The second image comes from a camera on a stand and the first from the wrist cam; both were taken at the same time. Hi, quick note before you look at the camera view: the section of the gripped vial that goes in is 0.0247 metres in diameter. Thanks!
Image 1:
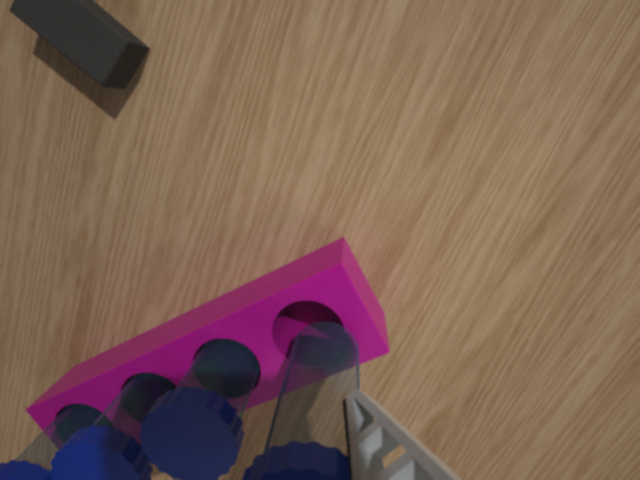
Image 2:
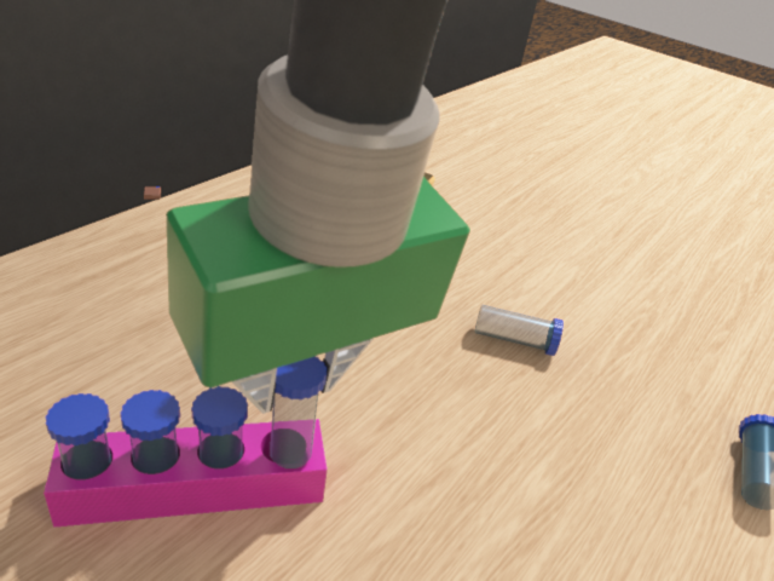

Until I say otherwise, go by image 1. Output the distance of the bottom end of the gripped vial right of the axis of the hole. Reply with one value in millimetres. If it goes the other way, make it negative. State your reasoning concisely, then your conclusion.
Tip at (325, 350), hole at (308, 333)
Gap along the axis ≈ 2.2 mm
Pushed straight in, it lands at (326, 346)
Its miss has a component of 19.9 px right
Scale that way ≈ 2.67 px/mm
Offset = 19.9 / 2.67 = 7.5 mm
Answer: 7.5
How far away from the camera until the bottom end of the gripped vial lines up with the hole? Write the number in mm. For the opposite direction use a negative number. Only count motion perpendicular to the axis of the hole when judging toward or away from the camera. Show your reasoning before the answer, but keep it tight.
Image 1: tip at (325, 350), hole at (308, 333)
Image 2: tip at (290, 452), hole at (283, 445)
Let g be the gap along the axis, d the offset away from image 1's camera, and s the offset to the right in image 1
s ≈ 7.4 mm
In image 1 it looks 4.4 mm out along the axis: 0.52 g + 0.85 d - 0.04 s = 4.4
In image 2 it looks -4.1 mm out along the axis: 0.64 g - 0.67 d - 0.38 s = -4.1
Solving: g = 2.3 mm, d = 4.1 mm
Answer: -4.1
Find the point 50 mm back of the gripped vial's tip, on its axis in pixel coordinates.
(312, 458)
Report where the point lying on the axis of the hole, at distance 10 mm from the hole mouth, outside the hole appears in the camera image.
(305, 348)
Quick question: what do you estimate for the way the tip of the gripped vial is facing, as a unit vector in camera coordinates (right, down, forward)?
[0.08, -0.28, 0.96]
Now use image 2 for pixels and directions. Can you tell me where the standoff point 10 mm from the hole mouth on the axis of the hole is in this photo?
(284, 434)
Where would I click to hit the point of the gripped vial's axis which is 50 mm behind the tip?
(296, 393)
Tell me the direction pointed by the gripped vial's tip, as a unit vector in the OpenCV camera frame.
[-0.14, 0.80, 0.58]
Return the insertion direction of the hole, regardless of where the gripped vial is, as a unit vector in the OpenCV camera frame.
[-0.13, 0.79, 0.59]
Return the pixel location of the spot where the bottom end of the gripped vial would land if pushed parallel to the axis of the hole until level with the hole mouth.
(290, 455)
